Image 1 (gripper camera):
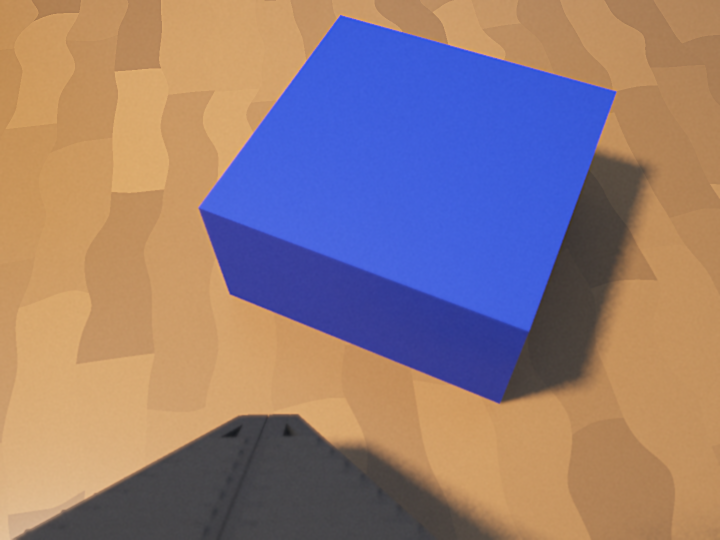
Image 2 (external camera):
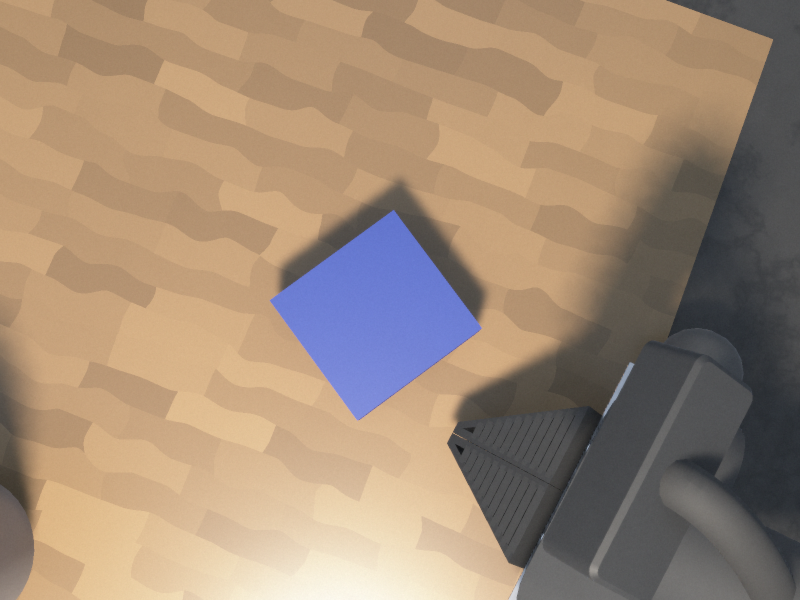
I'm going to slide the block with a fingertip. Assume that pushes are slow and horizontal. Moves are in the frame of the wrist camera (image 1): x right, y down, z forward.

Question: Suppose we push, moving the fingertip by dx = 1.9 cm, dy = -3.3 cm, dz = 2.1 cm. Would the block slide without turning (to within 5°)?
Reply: Yes

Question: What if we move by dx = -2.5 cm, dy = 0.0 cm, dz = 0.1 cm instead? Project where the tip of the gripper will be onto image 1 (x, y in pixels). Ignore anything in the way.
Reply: (113, 452)
